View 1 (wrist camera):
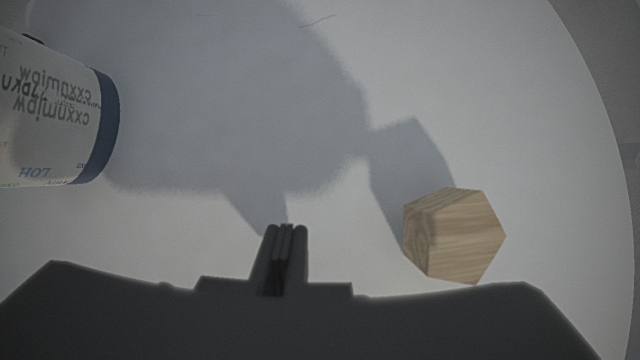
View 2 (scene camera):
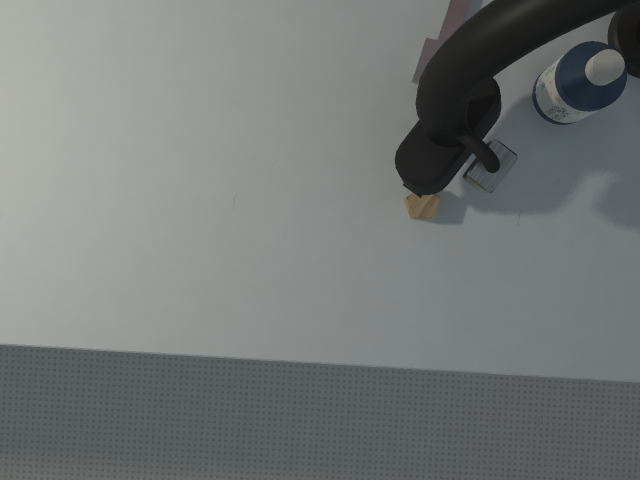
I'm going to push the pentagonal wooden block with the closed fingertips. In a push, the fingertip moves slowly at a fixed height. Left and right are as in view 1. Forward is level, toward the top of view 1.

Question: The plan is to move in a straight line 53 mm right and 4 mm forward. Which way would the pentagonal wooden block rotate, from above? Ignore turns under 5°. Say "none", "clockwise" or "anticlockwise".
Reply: none

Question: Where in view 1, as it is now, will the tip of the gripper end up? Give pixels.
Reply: (430, 236)

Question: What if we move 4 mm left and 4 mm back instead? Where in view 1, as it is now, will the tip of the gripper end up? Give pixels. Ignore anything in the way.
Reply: (278, 259)
